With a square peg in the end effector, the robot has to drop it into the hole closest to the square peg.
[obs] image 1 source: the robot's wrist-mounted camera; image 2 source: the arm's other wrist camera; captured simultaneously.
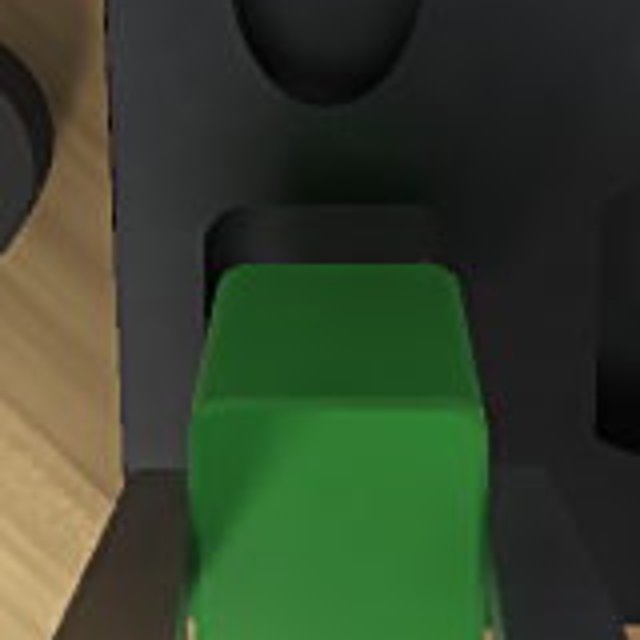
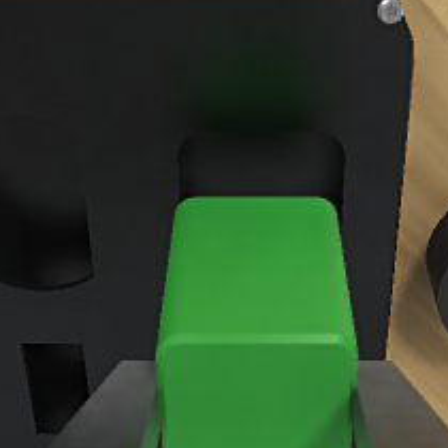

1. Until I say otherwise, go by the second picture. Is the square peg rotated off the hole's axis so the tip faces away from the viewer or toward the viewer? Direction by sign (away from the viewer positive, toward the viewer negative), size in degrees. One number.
0
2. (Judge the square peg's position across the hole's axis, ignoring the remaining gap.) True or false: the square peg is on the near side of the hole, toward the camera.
False
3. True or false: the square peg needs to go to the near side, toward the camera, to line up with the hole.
True
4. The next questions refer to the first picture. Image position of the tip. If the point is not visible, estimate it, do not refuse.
(338, 375)
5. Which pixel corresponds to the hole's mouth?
(329, 324)
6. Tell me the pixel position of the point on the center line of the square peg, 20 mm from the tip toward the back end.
(338, 439)
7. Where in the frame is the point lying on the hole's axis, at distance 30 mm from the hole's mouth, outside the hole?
(329, 408)
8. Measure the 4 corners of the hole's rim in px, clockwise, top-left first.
(201, 205), (455, 203), (453, 439), (208, 441)
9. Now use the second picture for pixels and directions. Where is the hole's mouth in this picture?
(261, 208)
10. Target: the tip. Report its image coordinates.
(255, 265)
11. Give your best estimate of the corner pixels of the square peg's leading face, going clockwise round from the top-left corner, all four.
(179, 199), (332, 199), (325, 326), (186, 326)
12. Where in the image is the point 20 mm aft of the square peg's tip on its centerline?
(256, 324)
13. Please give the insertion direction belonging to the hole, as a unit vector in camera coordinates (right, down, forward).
[0.00, -0.59, 0.80]
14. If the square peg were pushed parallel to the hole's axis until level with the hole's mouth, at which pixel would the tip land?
(255, 212)
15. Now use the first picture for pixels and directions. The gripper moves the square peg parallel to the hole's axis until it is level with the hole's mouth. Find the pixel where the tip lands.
(338, 317)
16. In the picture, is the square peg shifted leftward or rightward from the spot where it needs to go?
It's shifted rightward.
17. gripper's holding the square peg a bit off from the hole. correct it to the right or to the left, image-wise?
to the left
